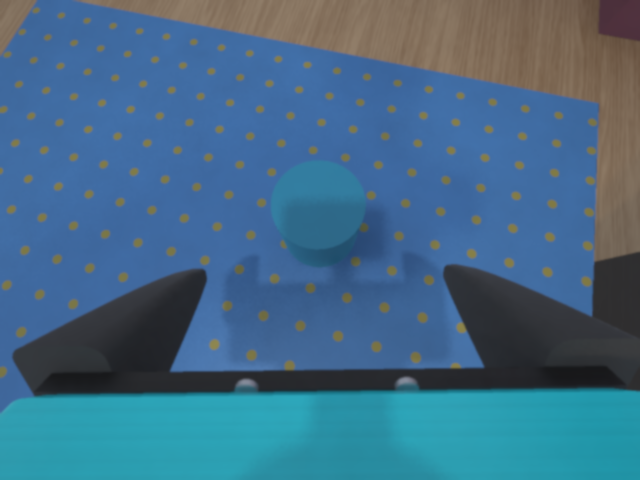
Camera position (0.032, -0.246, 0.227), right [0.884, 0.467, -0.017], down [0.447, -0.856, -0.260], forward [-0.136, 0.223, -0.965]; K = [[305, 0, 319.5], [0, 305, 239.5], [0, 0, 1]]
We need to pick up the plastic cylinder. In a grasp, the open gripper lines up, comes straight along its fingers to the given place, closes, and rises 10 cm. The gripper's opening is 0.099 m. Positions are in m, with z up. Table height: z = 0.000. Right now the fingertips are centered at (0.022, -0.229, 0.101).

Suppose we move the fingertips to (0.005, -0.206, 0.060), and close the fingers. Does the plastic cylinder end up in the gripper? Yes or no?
No
